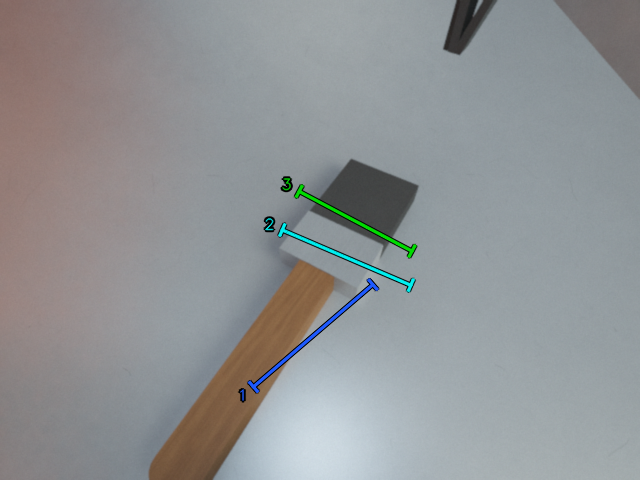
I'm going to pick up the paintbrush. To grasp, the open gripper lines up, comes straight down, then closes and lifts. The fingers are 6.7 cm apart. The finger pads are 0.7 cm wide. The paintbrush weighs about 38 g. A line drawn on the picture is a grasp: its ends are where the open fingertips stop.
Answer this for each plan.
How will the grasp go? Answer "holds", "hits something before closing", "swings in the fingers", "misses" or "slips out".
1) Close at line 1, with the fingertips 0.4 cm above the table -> hits something before closing
